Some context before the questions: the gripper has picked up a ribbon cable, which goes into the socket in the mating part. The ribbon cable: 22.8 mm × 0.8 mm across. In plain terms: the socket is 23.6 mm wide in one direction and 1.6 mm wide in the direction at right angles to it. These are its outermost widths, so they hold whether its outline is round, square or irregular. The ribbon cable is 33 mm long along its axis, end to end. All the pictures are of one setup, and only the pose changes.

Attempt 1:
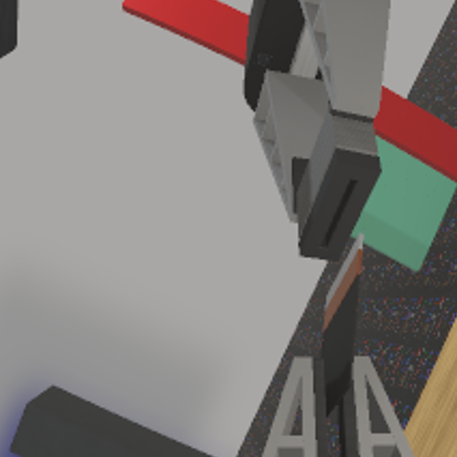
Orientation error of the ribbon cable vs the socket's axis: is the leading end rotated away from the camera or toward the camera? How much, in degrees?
0°
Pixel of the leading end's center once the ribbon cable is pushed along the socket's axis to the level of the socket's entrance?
x=336, y=198
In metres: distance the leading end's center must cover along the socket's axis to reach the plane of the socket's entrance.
0.0204 m

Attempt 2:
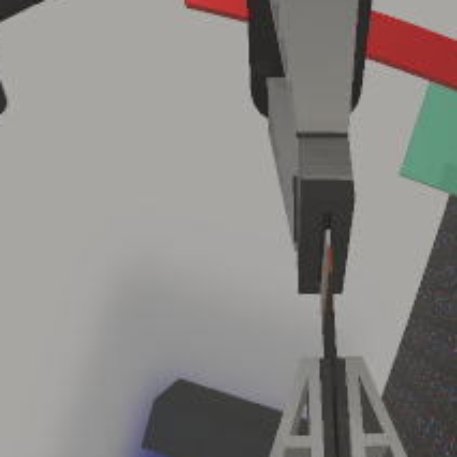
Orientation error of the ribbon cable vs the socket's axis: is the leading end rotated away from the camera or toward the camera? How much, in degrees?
0°
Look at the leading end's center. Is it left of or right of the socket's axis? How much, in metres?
0.0000 m
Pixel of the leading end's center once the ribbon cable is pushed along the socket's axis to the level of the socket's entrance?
x=323, y=250
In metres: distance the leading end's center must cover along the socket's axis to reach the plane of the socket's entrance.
0.0038 m
